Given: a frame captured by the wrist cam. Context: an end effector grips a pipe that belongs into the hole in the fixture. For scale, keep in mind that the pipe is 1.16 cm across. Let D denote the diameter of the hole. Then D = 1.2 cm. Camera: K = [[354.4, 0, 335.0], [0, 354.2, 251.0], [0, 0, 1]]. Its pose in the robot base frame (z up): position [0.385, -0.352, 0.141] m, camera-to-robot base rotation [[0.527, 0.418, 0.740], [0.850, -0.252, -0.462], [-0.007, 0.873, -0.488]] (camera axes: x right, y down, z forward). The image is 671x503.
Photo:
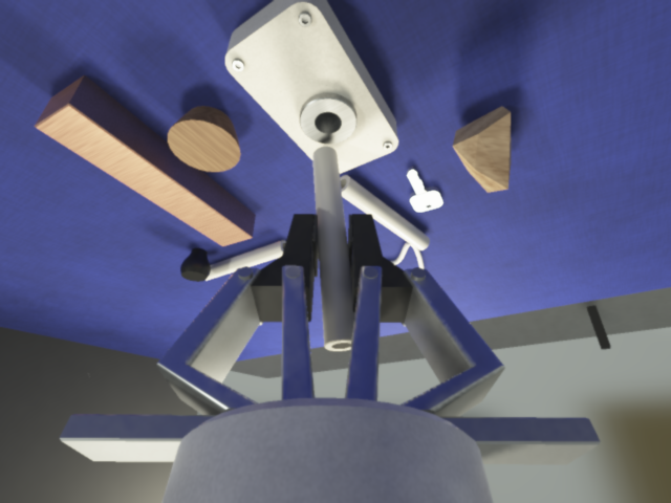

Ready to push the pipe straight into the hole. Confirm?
Not yet. Tilt the pipe's rear end 5 degrees to the left and 3 degrees further from the camera, pivoting on its tip. Move the pipe 1 mm to the right and 16 mm nearer to the camera. Then slide it straight in.
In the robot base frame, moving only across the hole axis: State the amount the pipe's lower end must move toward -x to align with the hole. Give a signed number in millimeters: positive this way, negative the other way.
+12
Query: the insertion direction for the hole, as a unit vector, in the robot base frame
[0.00, 0.00, -1.00]
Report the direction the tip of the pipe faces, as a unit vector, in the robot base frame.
[0.00, -0.10, -0.99]
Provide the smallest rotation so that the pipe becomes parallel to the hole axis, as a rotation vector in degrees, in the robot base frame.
[6, 0, 0]
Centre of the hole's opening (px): (328, 123)
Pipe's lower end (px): (325, 156)
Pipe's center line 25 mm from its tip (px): (328, 196)
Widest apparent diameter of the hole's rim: 27 px
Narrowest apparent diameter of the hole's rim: 22 px
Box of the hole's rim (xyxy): [314, 111, 341, 133]
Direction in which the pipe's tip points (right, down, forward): [-0.08, -0.84, 0.53]
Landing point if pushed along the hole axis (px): (325, 149)
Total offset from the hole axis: 16 mm
